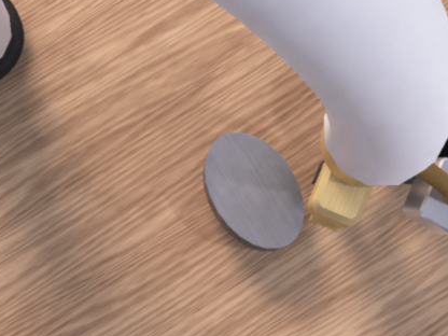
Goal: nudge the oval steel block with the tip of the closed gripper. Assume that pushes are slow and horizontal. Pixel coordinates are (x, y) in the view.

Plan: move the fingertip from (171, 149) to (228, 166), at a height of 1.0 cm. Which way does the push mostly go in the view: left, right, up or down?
right

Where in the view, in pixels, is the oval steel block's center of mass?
(252, 192)

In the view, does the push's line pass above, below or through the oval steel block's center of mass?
Above it

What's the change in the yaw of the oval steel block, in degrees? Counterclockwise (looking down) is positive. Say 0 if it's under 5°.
-12
